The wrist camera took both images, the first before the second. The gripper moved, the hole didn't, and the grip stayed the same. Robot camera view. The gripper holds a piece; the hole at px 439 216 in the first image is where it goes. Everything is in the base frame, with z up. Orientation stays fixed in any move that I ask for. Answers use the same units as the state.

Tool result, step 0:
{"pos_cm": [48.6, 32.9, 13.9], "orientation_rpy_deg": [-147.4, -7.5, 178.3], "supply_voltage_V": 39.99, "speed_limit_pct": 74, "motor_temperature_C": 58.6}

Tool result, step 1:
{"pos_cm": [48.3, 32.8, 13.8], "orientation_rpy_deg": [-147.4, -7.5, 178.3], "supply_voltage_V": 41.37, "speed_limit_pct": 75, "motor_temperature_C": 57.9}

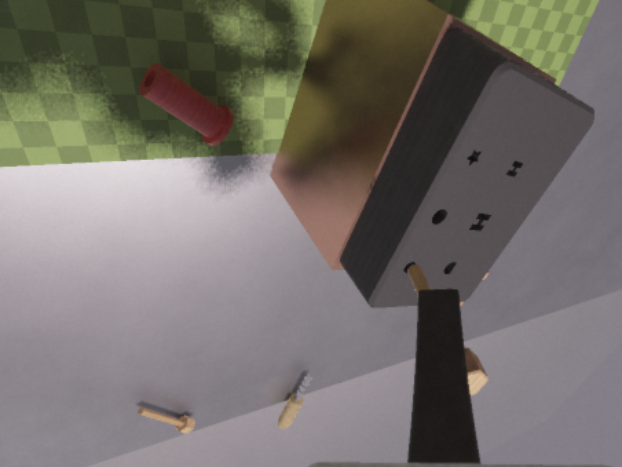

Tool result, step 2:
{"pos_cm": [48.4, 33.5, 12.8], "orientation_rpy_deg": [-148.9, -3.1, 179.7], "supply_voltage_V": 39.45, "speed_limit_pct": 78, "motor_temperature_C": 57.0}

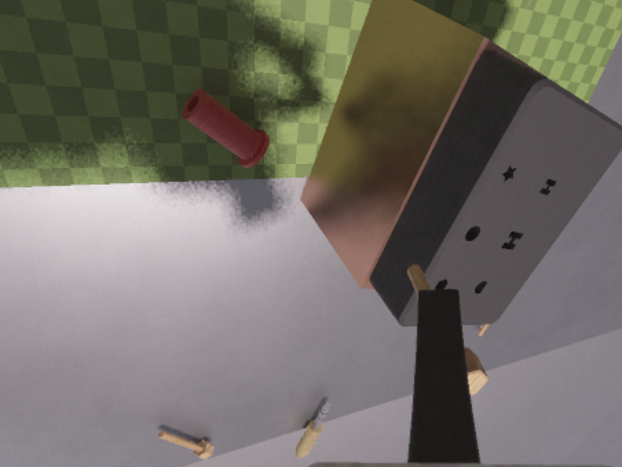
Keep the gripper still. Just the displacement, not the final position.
[0.0, 0.0, 0.0]
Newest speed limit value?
78%
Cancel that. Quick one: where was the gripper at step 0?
[48.6, 32.9, 13.9]
